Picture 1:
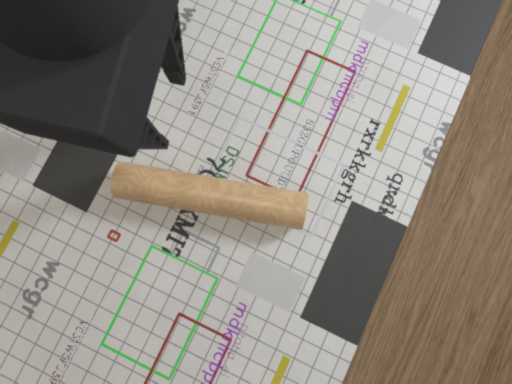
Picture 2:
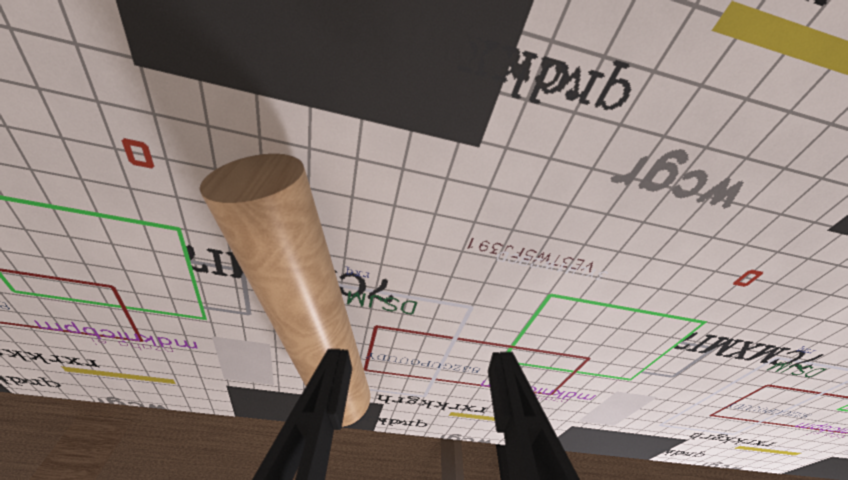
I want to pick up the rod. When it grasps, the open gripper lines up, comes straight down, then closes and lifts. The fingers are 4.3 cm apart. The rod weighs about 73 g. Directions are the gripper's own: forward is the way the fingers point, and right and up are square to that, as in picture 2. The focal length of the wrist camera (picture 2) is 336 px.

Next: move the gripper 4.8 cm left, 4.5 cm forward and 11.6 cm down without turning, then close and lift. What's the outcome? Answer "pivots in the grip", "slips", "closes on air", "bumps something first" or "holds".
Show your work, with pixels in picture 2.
Open fingertips: (310, 390) and (378, 391)
Their height above the table: 1.1 cm
Way in: clear.
The fingers overlap it by 2.1 cm from their tips.
Width at the pads: 3.1 cm
Once gripped, the pads press on it head-on.
Weight: about 73 g
Center of mass: (314, 323), 7.7 cm horizontally from the middle of where it's gripped
The pads can hold that.
Answer: holds
